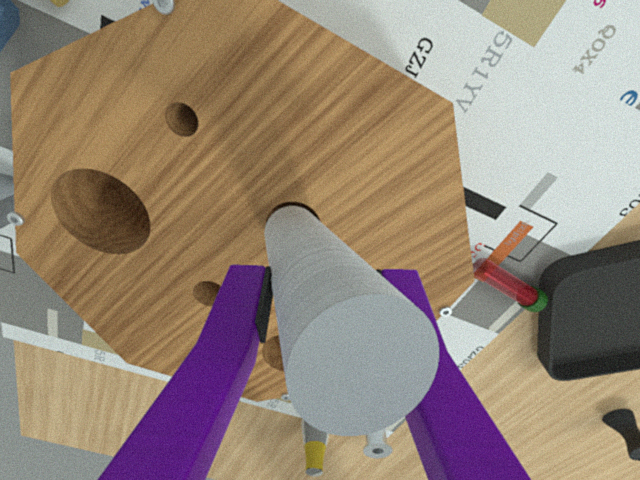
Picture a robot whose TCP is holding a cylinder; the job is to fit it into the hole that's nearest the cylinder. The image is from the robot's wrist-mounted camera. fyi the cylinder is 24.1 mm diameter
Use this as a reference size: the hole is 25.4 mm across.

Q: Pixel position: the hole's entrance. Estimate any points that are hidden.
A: [293, 226]
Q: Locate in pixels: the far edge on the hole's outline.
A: [288, 249]
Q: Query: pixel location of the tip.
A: [292, 233]
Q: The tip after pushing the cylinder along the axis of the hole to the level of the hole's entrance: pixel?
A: [293, 226]
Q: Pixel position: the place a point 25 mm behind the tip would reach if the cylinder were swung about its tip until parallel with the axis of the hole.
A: [285, 266]
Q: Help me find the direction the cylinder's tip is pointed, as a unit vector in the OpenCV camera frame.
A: [-0.20, -0.23, 0.95]
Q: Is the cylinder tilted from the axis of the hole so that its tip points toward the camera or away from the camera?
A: Away
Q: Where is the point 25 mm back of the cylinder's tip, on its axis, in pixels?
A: [300, 247]
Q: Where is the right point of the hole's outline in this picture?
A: [320, 232]
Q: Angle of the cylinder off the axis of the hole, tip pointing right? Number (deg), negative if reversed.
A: -9
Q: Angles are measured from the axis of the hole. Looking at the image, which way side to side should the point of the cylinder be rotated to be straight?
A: Right
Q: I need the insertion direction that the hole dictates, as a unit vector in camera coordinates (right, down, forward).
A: [0.02, -0.51, 0.86]
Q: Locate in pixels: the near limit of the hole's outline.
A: [298, 202]
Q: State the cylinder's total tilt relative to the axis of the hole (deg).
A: 21
